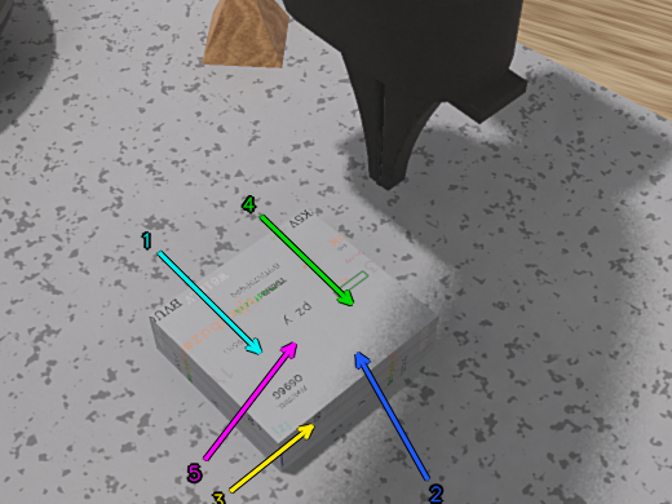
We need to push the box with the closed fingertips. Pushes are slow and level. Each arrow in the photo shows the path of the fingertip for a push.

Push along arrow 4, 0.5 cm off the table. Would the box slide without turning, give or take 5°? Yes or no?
No
